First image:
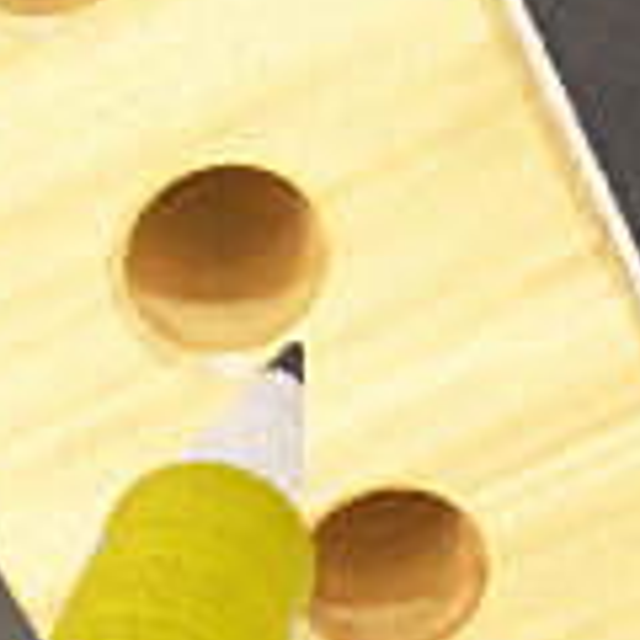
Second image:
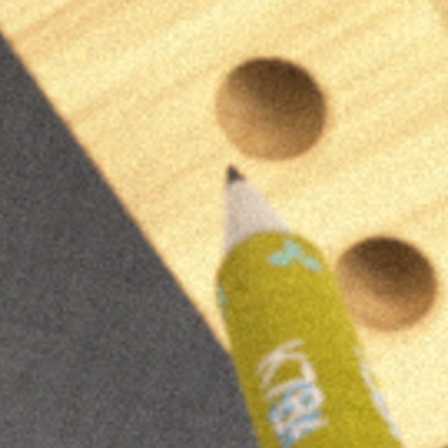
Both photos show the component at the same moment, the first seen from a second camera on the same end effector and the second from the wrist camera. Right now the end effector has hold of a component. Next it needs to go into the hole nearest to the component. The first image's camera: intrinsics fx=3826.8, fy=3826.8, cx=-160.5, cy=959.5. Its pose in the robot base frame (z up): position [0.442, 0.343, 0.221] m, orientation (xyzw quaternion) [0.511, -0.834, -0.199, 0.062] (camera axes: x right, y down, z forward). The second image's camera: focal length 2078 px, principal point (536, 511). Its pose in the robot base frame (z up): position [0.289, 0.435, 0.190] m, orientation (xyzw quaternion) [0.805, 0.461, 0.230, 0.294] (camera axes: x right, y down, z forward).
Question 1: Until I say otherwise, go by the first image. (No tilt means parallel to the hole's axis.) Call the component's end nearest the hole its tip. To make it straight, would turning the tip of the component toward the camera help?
Yes

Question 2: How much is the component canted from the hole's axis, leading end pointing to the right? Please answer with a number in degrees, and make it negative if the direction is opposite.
+15

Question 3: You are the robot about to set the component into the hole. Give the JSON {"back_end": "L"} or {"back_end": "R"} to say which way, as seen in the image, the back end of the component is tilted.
{"back_end": "L"}
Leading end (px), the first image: (295, 349)
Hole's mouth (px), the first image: (228, 268)
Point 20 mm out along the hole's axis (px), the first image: (258, 415)
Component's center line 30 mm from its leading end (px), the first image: (194, 588)
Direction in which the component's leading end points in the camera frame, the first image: [0.27, -0.53, 0.81]
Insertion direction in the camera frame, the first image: [0.00, -0.56, 0.83]
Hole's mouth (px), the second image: (269, 114)
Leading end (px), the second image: (230, 168)
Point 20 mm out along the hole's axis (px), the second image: (248, 191)
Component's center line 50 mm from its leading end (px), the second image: (317, 407)
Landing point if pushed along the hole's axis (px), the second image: (245, 120)
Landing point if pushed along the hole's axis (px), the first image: (274, 257)
